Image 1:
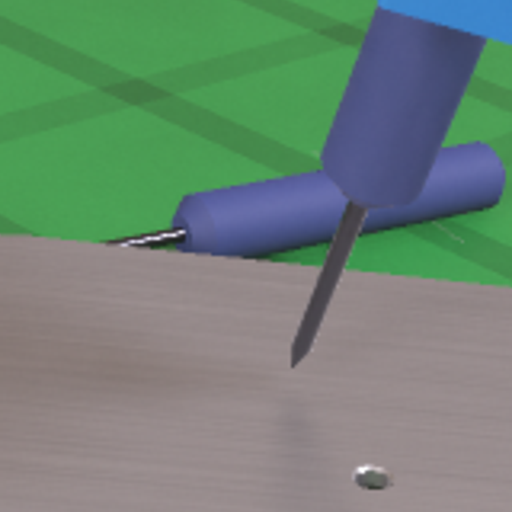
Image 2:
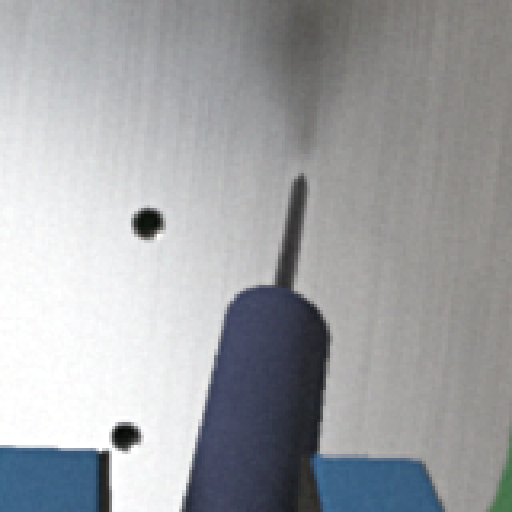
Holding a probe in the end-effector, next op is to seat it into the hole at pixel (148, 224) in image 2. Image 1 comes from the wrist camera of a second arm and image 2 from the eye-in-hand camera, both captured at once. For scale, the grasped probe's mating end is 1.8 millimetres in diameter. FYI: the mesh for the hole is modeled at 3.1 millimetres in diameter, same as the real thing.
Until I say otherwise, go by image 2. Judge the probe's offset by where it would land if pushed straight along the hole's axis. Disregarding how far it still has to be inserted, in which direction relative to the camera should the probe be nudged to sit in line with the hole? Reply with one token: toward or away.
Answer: away

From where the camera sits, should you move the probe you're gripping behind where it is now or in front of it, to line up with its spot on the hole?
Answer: Behind

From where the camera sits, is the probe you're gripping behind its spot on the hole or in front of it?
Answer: In front

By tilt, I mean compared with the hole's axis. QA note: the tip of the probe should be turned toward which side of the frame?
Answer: Left

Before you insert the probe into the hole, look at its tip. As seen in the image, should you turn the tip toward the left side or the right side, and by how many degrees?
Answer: The left side, 16 degrees

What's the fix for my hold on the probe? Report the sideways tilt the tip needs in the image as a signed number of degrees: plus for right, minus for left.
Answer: -16°

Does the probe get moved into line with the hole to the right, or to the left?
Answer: left

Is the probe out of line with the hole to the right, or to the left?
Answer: right

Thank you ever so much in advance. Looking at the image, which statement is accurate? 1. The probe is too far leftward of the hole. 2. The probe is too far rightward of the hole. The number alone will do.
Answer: 2

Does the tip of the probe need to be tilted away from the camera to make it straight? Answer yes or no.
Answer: yes
